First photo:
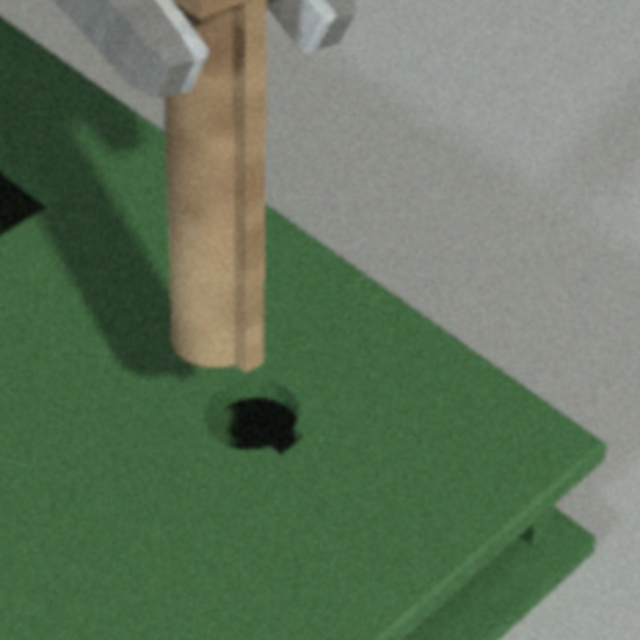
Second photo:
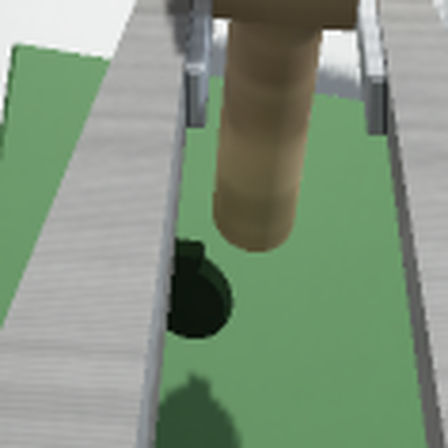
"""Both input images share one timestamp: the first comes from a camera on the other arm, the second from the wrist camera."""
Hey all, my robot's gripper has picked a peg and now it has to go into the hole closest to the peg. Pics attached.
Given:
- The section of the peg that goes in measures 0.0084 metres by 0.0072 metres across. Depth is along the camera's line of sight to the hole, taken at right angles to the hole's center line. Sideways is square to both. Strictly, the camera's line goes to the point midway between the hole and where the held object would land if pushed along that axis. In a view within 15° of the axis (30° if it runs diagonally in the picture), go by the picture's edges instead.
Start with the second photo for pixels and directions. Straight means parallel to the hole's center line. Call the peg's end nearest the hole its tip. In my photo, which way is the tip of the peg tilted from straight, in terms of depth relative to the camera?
Away from the camera
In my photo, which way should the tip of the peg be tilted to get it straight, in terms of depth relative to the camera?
Toward the camera
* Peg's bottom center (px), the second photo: (253, 212)
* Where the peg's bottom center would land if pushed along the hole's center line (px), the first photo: (230, 436)
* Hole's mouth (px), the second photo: (189, 294)
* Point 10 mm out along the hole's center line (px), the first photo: (242, 337)
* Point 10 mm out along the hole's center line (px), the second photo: (212, 230)
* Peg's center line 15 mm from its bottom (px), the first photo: (214, 184)
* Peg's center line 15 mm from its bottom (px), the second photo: (265, 110)
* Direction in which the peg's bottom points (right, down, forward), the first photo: [-0.09, 0.76, 0.64]
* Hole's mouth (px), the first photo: (252, 413)
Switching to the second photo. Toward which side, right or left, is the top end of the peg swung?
left
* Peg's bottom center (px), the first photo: (216, 338)
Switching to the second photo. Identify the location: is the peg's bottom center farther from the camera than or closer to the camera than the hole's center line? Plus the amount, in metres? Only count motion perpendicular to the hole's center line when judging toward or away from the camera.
0.0016 m farther
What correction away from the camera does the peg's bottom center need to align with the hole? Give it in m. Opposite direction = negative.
-0.0016
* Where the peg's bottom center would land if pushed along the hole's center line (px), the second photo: (221, 293)
